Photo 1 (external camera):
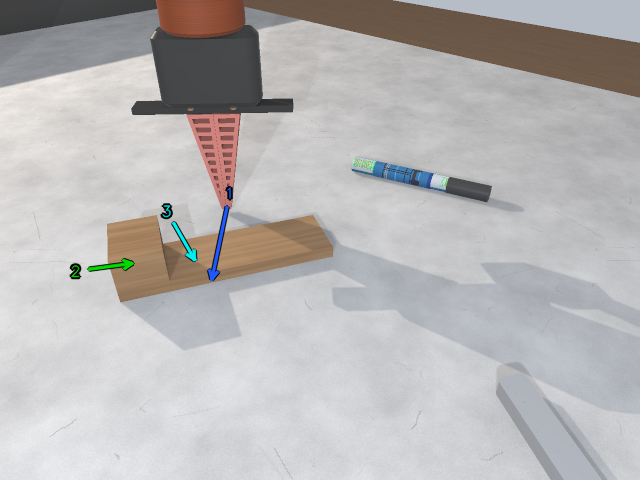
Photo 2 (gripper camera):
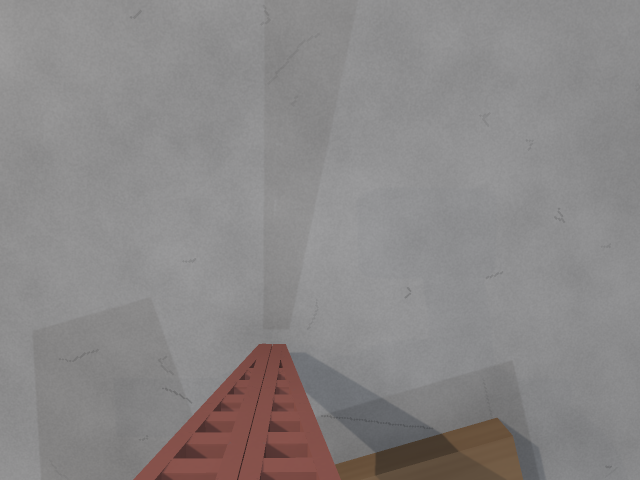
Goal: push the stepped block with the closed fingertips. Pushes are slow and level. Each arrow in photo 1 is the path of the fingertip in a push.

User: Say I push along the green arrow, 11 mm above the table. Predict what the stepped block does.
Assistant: It slides along with almost no turn.
